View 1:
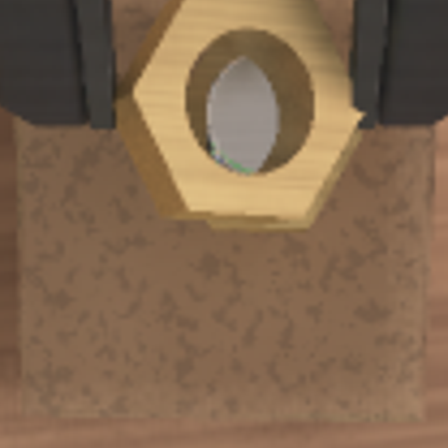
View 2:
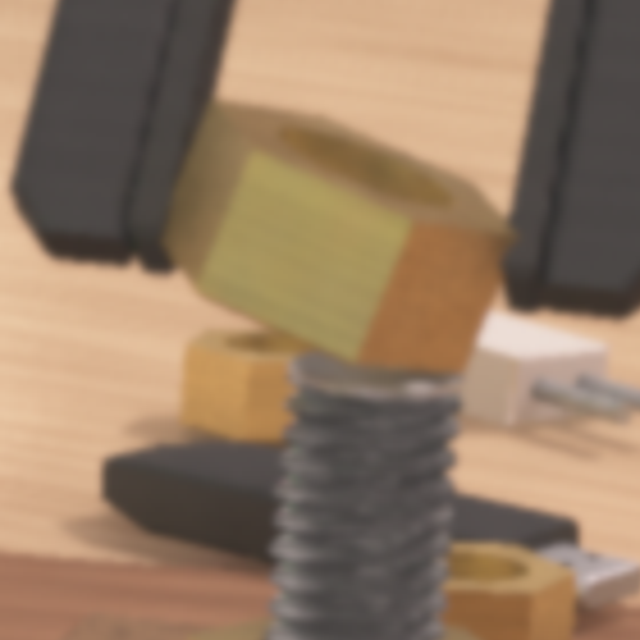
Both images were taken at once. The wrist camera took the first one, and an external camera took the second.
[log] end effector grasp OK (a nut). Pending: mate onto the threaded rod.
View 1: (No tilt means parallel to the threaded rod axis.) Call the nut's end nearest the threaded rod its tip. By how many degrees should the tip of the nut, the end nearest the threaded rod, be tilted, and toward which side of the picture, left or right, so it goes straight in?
17.8° to the right

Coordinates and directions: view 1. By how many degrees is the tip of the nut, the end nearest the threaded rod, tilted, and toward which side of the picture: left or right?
17.8° to the left
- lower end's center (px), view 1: (217, 116)
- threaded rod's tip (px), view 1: (265, 113)
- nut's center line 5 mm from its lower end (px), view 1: (241, 106)
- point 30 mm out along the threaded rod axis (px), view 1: (277, 35)
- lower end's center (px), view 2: (307, 309)
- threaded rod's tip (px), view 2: (376, 366)
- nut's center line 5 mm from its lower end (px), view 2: (351, 204)
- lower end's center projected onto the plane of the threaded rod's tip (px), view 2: (303, 361)
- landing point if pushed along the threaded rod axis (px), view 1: (217, 121)
